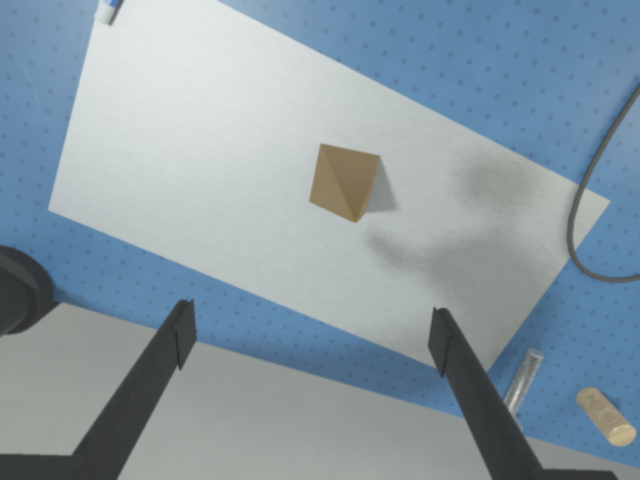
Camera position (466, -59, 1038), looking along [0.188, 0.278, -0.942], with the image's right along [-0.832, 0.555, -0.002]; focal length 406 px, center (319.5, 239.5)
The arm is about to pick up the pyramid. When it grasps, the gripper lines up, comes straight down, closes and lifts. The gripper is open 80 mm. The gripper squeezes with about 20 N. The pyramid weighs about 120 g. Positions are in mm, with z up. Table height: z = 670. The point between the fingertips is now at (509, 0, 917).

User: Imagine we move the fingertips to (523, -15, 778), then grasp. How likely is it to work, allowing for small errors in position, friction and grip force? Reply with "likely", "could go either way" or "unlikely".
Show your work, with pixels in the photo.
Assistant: Open fingertips: (225, 203) and (346, 207)
Their height above the table: 108 mm
Way in: a finger hits the pyramid at (352, 222).
Answer: unlikely
